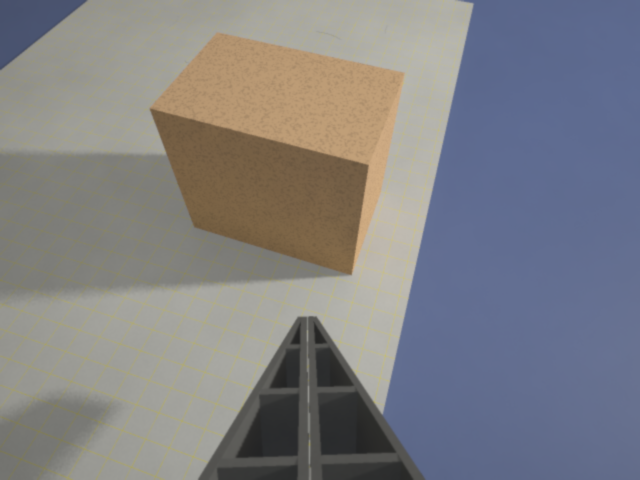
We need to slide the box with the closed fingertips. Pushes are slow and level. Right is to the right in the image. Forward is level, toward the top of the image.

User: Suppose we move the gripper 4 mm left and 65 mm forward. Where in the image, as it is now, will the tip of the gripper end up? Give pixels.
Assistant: (299, 166)

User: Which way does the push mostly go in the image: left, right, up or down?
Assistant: up

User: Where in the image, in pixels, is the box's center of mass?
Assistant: (287, 159)

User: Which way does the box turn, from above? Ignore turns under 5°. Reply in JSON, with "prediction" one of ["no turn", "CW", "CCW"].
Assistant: {"prediction": "CCW"}

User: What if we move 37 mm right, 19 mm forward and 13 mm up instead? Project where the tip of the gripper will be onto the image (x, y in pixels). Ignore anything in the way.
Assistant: (437, 254)

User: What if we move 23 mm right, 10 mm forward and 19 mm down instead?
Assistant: (377, 325)
